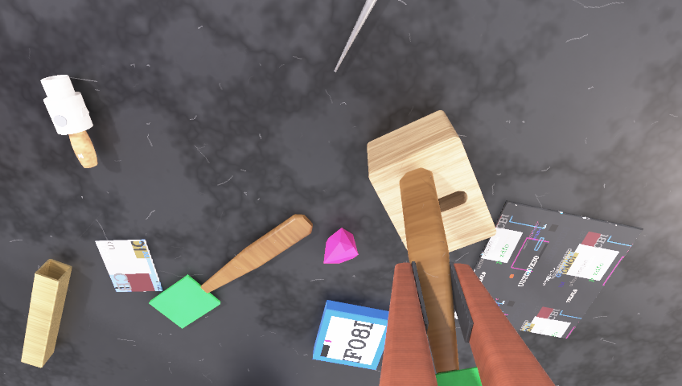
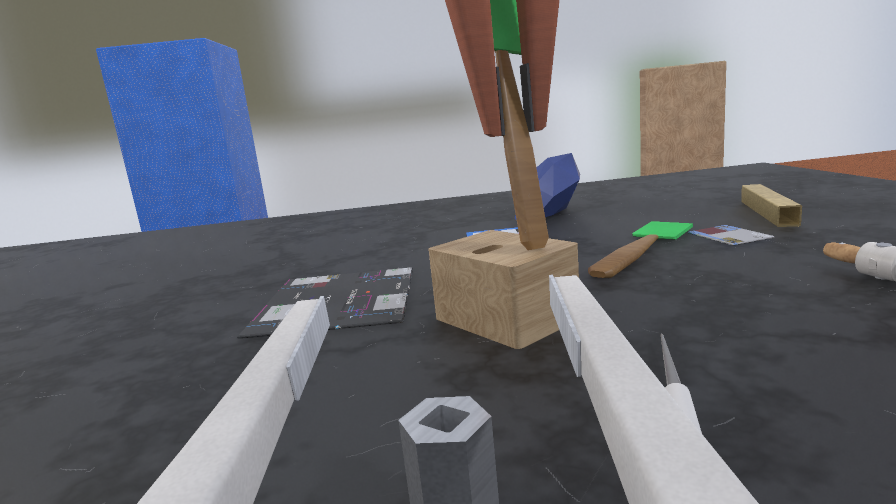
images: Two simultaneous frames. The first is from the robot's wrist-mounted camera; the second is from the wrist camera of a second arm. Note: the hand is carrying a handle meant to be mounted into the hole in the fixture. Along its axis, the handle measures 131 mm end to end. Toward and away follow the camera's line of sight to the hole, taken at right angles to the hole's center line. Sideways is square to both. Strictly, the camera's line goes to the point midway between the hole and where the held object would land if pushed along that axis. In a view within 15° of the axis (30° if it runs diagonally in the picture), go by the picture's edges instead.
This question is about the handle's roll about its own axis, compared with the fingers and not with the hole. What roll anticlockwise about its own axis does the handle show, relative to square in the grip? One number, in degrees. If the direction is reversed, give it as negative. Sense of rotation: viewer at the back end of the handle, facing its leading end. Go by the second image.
27
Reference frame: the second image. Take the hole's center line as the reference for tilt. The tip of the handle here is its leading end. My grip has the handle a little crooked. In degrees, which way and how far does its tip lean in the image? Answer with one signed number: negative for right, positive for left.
-6°
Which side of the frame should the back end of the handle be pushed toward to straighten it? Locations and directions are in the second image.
Right
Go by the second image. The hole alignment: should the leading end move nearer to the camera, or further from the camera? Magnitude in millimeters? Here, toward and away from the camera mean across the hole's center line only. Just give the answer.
Further, 9.4 mm
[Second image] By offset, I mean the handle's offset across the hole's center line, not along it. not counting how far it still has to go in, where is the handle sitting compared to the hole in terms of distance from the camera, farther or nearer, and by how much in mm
nearer, 9.4 mm
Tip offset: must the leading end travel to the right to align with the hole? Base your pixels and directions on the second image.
No
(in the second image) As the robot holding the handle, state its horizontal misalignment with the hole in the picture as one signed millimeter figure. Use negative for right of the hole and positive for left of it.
-22.3 mm
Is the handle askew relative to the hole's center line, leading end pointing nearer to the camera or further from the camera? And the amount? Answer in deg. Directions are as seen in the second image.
Nearer, 15°
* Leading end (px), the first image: x=414, y=172
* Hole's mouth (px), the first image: x=449, y=201
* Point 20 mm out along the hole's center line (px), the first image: x=458, y=224
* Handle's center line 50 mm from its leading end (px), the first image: x=429, y=262
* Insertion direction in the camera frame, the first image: [0.03, -0.49, 0.87]
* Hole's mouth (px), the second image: x=487, y=249
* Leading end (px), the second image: x=536, y=248
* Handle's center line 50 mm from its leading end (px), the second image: x=517, y=140
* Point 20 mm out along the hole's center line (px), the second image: x=484, y=207
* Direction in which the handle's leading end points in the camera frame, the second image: [0.17, 0.99, -0.02]
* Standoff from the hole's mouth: 1.0 mm
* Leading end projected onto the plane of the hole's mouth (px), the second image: x=536, y=251
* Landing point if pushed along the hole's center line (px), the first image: x=414, y=171
